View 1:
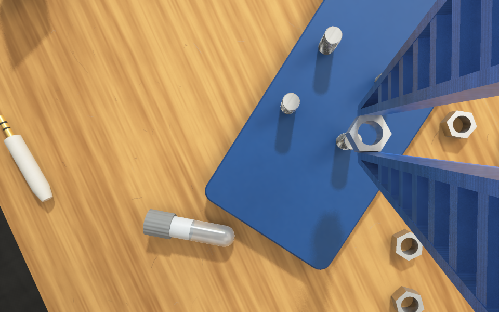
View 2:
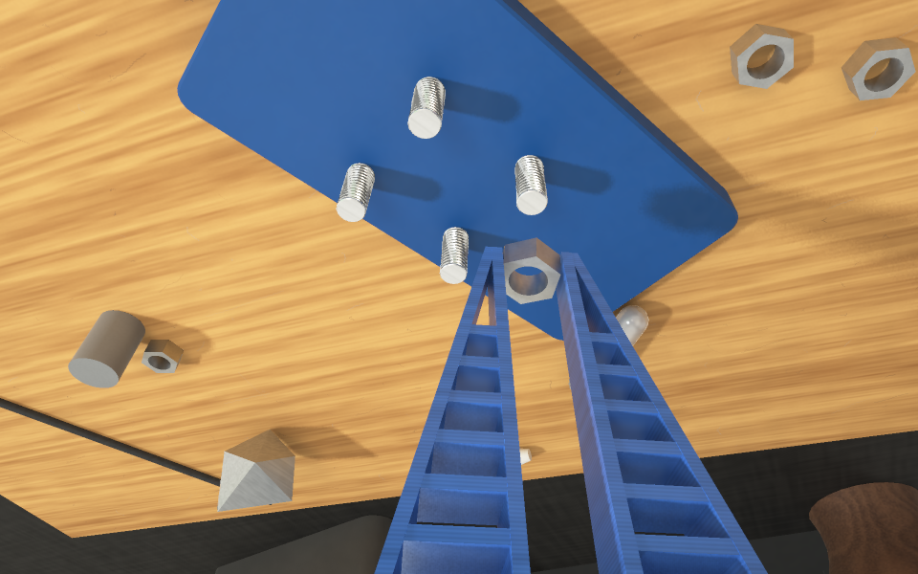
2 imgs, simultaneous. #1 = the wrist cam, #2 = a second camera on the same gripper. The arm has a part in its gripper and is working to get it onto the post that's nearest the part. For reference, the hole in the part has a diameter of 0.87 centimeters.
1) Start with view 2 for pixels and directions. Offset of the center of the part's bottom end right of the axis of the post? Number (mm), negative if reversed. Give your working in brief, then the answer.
Leading end at (528, 261), post at (532, 203)
Gap along the axis ≈ 21.3 mm
Pushed straight on, it lands at (525, 206)
Its miss has a component of 7.3 px left
Scale that way ≈ 3.95 px/mm
Offset = 7.3 / 3.95 = 1.8 mm
=> -1.8
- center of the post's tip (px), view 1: (353, 140)
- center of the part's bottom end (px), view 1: (364, 135)
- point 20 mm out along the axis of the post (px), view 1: (367, 139)
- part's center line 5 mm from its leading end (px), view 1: (368, 133)
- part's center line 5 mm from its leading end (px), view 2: (528, 275)
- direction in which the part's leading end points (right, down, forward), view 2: [0.11, -0.68, 0.73]
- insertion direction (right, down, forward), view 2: [0.04, -0.68, 0.73]
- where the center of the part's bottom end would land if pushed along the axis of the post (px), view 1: (350, 137)
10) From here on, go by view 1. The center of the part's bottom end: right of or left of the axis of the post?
left
